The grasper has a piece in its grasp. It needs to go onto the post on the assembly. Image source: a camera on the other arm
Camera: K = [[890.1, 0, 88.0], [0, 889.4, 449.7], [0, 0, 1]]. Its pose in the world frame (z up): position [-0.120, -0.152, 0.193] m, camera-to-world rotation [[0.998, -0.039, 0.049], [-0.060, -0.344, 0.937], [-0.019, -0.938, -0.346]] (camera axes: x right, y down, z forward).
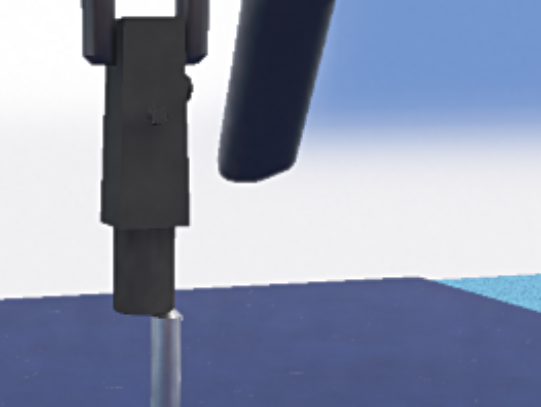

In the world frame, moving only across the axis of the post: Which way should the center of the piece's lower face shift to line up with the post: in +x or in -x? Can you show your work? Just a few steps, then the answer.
Move right ≈ 5.5 mm, along [0.99, -0.13, 0.00]
Move away from the camera ≈ 2.4 mm, along [0.13, 0.99, 0.00]
x: 5.5 × 0.99 + 2.4 × 0.13 = 5.8 mm
Answer: +x
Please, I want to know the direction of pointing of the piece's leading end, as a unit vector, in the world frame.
[0.00, 0.00, -1.00]
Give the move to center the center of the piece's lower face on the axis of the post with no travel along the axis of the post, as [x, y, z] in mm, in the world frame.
[5.7, 1.7, 0.0]
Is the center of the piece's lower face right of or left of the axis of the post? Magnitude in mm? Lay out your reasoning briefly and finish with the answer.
Leading end at x=143, y=309, post at x=166, y=308
Gap along the axis ≈ 0.3 mm
Pushed straight on, it lands at x=143, y=310
Its miss has a component of 22.5 px left
Scale that way ≈ 4.13 px/mm
Offset = 22.5 / 4.13 = 5.4 mm
Answer: left, 5.4 mm
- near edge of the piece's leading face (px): x=143, y=315
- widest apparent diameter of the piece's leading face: 60 px
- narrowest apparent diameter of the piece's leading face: 12 px
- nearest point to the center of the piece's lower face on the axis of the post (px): x=166, y=307
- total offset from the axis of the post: 6.0 mm
